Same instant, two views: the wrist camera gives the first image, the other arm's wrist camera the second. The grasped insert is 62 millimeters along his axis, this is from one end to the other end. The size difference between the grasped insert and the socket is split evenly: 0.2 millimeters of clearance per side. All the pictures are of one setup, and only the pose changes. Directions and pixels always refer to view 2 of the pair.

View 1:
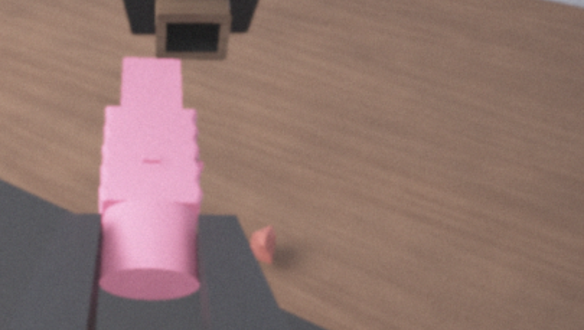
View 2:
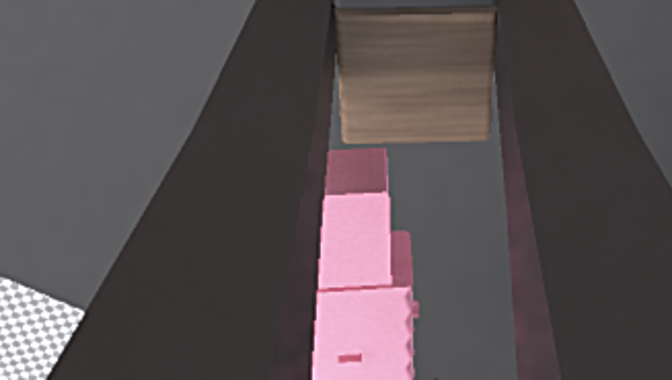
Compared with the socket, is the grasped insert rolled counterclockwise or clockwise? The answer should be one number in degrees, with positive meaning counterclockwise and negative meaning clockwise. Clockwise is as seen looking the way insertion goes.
-2
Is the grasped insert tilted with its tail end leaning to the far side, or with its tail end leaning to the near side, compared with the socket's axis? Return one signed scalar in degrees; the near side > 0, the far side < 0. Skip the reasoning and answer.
0

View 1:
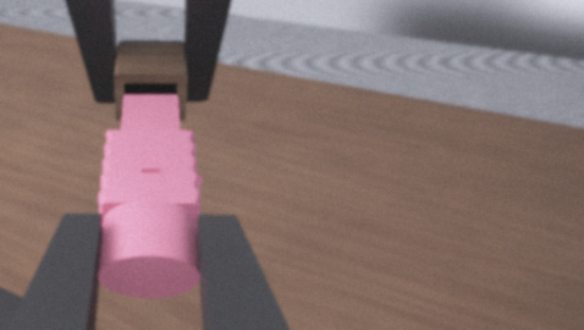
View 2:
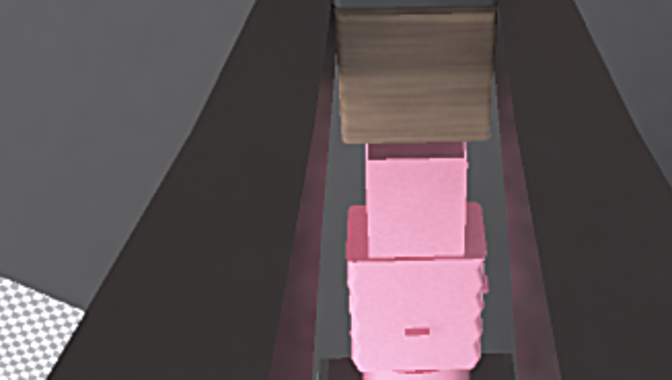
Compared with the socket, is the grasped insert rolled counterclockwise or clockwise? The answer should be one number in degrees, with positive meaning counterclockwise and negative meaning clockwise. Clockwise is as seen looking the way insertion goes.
0
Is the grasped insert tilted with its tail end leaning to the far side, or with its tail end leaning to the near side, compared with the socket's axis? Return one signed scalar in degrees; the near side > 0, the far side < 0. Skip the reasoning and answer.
0

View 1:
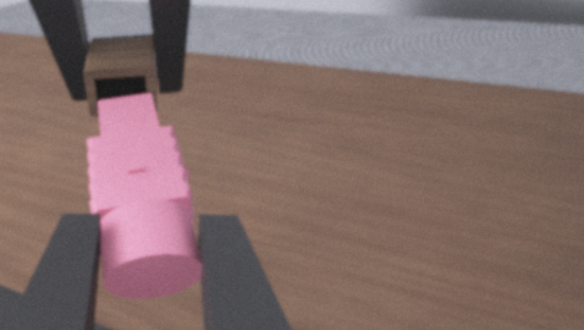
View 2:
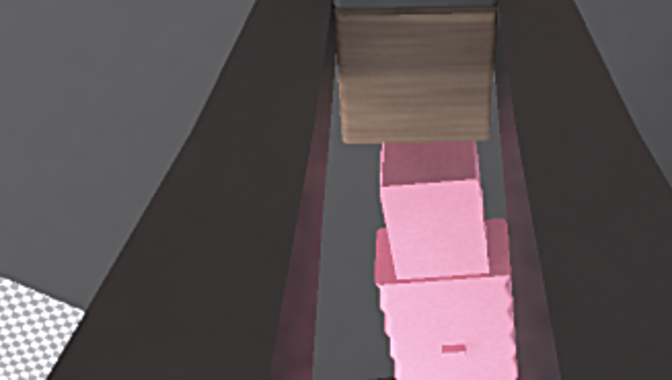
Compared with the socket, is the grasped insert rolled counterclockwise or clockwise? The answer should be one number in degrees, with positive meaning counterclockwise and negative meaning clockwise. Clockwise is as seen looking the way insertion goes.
2
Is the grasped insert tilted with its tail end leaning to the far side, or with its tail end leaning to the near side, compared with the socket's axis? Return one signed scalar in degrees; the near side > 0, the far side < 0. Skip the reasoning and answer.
0
